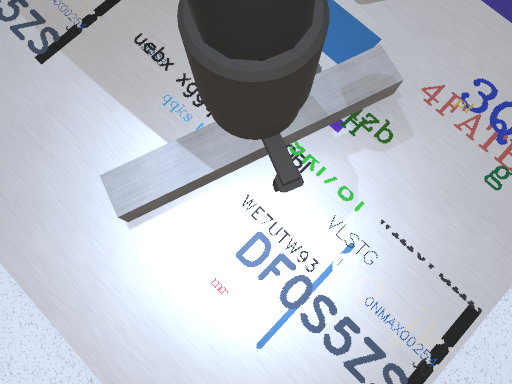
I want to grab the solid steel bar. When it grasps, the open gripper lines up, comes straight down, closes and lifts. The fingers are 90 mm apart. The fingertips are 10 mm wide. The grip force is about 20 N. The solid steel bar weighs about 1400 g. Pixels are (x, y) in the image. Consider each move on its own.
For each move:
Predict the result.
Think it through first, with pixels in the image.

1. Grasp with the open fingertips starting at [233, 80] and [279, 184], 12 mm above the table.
Way in: clear.
The fingers overlap it by 11 mm from their tips.
Width at the pads: 34 mm
Once gripped, the pads press on it about 5° from head-on.
Weight: about 1400 g
Center of mass: [256, 132], 1 mm horizontally from the middle of where it's gripped
The pads can hold that.
Answer: It's held firmly, and lifts cleanly.

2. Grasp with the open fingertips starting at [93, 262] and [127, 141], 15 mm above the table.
Way in: clear.
The fingers overlap it by 8 mm from their tips.
They meet a corner or a slope.
That's too steep for friction to hold.
Answer: It slips out as the fingers close.
